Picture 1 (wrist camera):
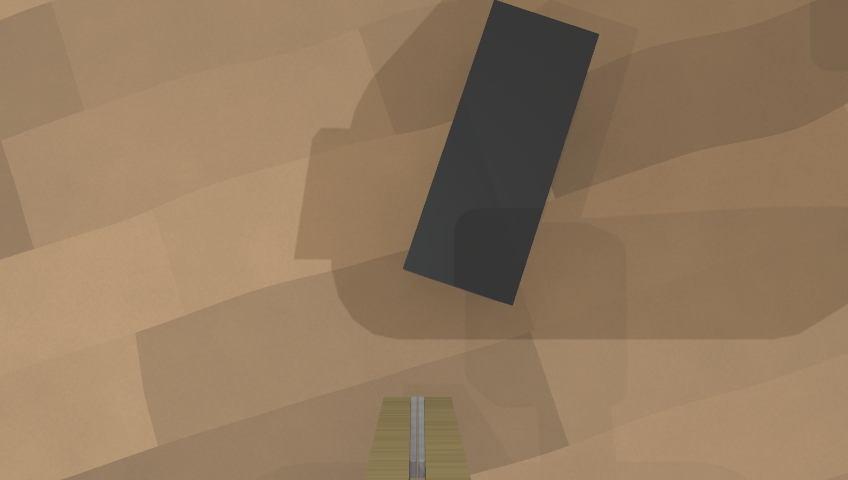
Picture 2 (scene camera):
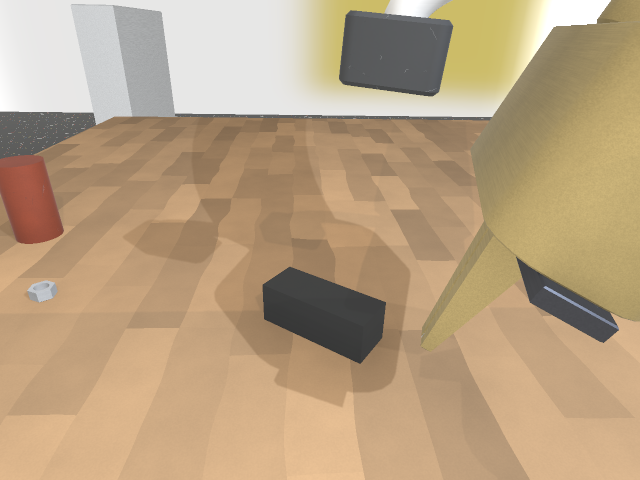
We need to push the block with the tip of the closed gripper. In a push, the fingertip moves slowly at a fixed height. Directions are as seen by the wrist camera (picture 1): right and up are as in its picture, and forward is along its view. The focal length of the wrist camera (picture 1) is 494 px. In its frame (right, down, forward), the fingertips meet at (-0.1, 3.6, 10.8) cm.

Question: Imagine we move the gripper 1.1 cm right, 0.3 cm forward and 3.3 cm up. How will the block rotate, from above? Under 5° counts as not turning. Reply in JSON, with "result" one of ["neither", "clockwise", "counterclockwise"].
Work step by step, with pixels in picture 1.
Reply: The push goes from (417, 403) to (468, 253).
In picture 1, it goes mostly up.
The center of mass is at (494, 161). Projected to the push's height, it's at (500, 153).
The push's line passes through the center of mass.
Pushing up, through the center of mass, slides it with almost no turn.
Answer: {"result": "neither"}
